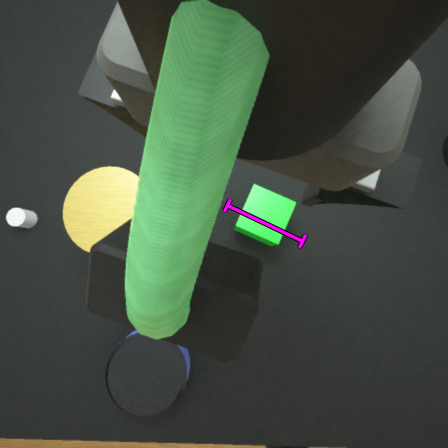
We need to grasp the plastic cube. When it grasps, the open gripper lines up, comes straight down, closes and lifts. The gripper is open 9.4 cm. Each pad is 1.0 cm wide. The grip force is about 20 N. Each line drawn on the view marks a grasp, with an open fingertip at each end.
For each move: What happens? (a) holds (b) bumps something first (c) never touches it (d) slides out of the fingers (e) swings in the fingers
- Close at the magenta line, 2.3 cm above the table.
a
